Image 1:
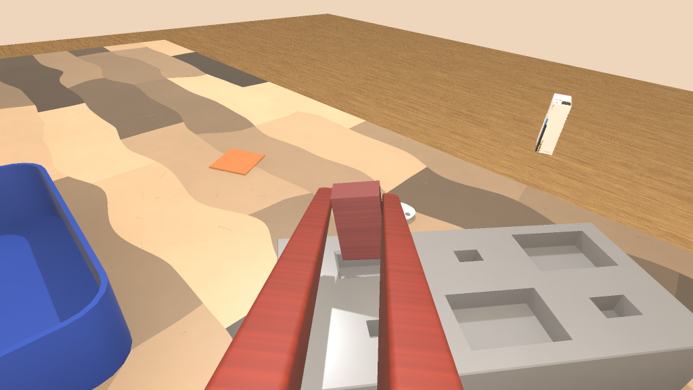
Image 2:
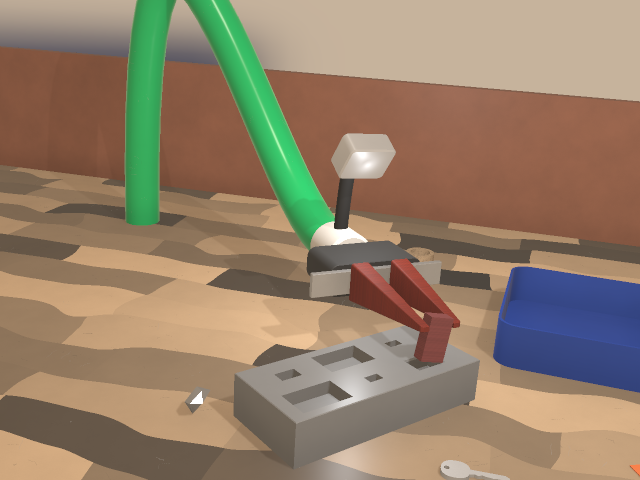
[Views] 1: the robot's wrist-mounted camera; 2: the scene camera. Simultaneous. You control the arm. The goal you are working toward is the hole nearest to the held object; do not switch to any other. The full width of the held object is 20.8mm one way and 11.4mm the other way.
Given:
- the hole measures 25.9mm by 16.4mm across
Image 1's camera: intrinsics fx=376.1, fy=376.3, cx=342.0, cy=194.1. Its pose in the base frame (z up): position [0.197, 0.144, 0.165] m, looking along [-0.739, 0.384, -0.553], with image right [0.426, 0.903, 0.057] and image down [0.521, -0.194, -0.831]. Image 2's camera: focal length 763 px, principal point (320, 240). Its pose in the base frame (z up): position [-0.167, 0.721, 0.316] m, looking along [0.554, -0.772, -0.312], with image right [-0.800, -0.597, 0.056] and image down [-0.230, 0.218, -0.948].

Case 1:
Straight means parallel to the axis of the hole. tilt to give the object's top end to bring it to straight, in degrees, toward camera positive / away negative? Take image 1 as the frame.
-3.7°
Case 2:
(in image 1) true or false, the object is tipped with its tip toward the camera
false
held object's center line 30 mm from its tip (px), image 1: (357, 202)
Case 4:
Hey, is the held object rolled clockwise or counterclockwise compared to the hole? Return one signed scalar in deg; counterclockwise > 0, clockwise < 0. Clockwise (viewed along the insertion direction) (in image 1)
-13.6
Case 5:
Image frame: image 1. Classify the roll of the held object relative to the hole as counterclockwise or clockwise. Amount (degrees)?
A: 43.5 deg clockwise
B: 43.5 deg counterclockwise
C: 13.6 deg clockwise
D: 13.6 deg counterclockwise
C
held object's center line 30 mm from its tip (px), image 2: (437, 324)
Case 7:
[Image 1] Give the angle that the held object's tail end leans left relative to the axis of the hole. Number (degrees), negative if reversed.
+11.1
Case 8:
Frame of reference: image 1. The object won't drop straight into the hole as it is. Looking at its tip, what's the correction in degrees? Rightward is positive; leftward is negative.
-11.1°
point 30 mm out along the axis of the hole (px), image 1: (371, 212)
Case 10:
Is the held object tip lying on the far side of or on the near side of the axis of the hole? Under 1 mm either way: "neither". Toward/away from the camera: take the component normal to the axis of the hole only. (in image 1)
far side
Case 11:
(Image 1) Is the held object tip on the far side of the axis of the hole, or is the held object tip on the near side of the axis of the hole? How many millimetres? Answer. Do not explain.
far side, 3.9 mm
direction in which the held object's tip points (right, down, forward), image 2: [-0.21, 0.96, 0.18]
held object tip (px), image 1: (364, 251)
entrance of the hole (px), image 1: (365, 262)
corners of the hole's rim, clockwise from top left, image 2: (405, 361), (428, 353), (443, 361), (419, 369)
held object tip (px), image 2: (428, 359)
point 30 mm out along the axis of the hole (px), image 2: (428, 327)
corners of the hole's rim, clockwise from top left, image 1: (336, 252), (386, 249), (395, 272), (341, 276)
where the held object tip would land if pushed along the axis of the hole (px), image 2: (427, 363)
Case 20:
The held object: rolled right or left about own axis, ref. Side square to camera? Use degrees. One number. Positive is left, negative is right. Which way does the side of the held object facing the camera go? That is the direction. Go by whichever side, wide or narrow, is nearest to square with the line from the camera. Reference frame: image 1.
+8.4
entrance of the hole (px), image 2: (424, 361)
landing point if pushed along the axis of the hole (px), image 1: (364, 256)
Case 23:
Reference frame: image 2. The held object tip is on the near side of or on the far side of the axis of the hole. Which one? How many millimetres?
near side, 2.9 mm
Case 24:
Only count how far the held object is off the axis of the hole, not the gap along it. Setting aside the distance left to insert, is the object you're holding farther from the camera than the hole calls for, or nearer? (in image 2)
Nearer
